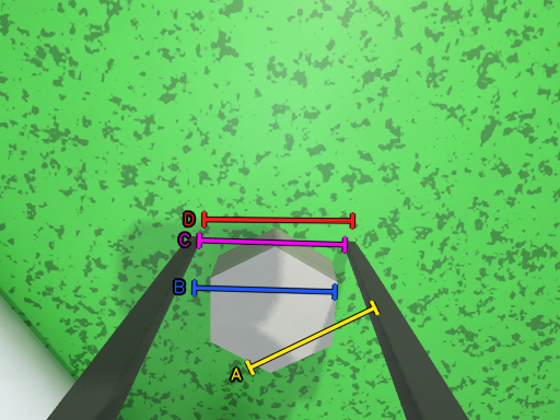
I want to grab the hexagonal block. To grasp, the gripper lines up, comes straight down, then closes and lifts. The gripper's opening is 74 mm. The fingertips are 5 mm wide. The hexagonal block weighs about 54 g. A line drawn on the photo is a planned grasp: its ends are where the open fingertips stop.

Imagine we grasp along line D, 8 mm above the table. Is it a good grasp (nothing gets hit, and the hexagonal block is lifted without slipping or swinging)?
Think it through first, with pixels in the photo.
Open fingertips: (204, 219) and (352, 220)
Way in: clear.
Between the pads: nothing. They close 5 mm to the side of it.
Answer: No
